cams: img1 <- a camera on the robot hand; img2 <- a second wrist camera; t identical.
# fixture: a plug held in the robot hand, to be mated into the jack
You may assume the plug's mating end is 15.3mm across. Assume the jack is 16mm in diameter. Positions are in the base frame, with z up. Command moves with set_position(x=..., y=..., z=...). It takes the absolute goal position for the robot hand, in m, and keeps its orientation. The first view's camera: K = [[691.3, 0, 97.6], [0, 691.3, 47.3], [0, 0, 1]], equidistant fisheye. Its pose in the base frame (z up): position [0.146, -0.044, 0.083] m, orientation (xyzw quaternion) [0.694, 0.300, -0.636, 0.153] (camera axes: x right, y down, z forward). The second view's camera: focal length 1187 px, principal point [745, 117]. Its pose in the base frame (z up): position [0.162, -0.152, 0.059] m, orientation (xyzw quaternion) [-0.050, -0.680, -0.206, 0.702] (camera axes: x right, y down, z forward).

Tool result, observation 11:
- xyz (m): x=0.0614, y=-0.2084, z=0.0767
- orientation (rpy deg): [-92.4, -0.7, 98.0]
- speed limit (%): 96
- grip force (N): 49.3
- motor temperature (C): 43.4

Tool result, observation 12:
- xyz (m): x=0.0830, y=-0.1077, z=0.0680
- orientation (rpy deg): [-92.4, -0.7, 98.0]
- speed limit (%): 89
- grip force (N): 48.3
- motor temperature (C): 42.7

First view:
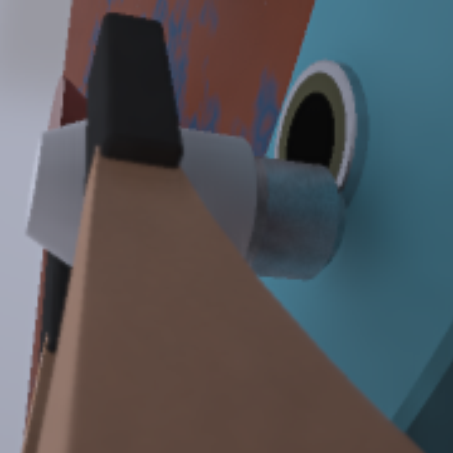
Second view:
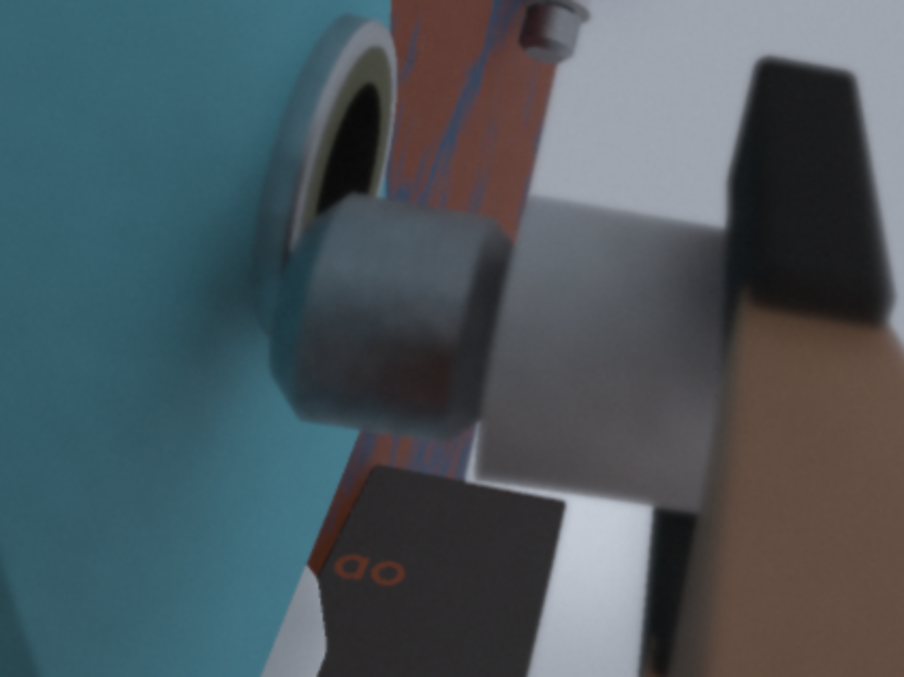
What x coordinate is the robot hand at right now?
0.0830 m

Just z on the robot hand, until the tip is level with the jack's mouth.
set_position(x=0.0830, y=-0.1077, z=0.0661)
